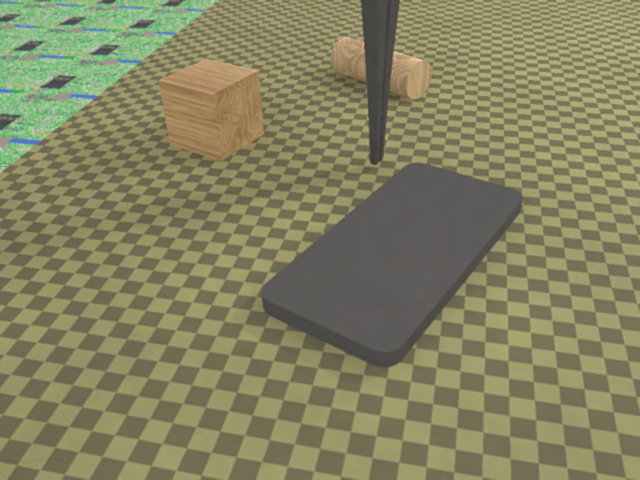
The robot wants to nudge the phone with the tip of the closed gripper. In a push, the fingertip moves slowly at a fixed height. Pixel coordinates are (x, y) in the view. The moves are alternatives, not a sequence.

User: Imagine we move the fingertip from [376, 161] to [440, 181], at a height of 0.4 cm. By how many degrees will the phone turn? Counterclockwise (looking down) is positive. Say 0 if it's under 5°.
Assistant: -13

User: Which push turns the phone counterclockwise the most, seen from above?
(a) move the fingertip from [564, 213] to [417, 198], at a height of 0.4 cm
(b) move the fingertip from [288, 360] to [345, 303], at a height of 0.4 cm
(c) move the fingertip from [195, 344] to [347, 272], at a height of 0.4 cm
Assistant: (a)

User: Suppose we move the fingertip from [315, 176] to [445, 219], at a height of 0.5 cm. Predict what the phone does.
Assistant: It slides, and turns clockwise by about 25° (seen from above).

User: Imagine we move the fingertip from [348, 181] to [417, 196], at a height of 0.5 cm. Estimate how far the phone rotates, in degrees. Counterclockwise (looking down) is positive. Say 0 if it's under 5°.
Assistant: -13

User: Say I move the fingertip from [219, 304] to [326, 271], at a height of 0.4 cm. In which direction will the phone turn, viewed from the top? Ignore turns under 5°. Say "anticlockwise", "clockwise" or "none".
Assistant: anticlockwise

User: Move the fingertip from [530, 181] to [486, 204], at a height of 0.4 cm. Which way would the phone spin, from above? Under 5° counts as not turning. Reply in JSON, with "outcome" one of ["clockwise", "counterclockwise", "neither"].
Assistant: {"outcome": "neither"}
